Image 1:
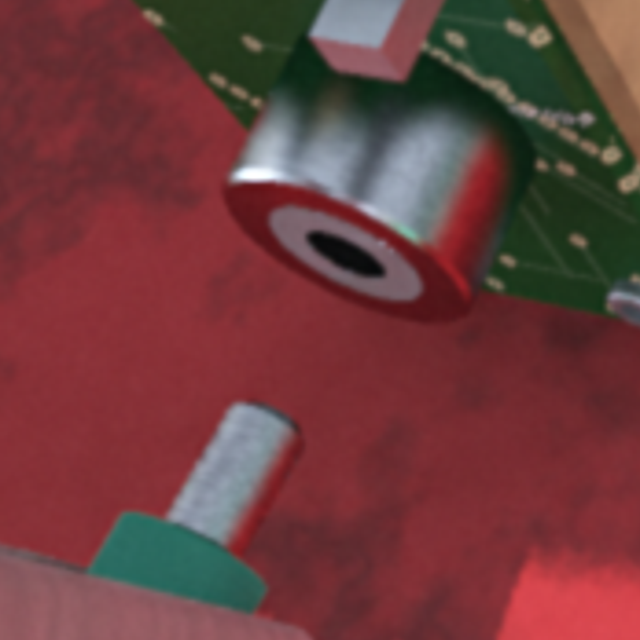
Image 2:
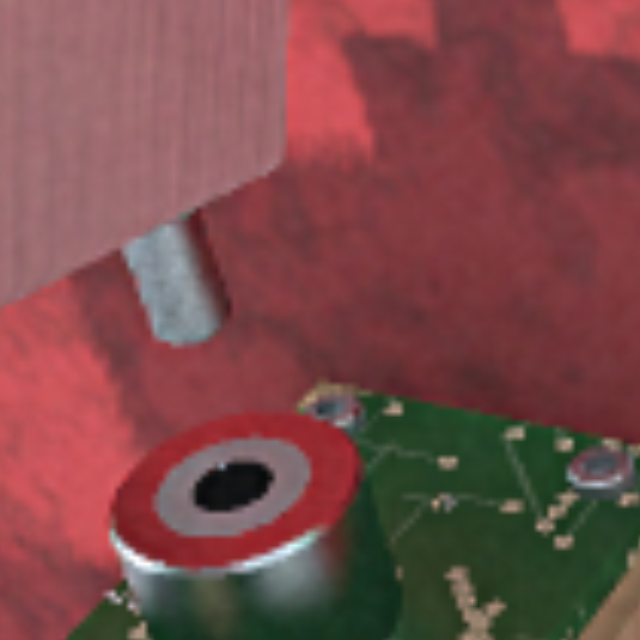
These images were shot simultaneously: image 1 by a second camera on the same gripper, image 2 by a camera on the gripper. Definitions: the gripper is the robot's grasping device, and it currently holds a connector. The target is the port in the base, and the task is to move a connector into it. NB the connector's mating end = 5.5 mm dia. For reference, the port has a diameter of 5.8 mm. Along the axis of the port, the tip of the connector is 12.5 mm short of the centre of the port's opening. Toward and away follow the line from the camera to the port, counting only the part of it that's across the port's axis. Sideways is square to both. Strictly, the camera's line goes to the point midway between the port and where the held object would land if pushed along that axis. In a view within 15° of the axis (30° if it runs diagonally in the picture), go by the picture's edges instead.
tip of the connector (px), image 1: (273,417)
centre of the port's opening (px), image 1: (346,254)
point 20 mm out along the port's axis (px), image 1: (221,508)
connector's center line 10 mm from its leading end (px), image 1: (201,541)
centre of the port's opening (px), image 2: (232,486)
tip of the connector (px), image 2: (195,326)
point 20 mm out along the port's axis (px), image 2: (151,235)
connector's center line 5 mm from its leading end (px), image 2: (173,264)
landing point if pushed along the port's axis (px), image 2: (245,478)
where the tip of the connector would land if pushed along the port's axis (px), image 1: (349,262)
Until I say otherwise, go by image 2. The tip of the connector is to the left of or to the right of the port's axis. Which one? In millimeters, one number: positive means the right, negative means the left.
1.0
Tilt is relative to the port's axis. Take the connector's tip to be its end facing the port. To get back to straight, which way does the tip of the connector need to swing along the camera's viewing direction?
Toward the camera
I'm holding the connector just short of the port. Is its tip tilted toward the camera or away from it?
Away from the camera.
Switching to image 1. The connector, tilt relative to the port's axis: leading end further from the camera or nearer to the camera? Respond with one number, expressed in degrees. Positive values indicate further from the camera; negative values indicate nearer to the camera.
2
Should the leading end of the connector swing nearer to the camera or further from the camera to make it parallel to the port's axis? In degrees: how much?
nearer, 2 deg
